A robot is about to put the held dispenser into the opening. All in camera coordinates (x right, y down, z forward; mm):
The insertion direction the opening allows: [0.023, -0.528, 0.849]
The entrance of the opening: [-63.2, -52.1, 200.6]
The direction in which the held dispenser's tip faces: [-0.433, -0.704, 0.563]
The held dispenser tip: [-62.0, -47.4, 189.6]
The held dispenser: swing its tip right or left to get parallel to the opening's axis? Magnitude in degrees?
27° right
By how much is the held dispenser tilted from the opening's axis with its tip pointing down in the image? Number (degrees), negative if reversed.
-17
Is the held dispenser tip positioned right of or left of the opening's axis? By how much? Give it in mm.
1.5 mm right
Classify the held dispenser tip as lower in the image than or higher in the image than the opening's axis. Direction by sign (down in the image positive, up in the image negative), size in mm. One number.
-1.8
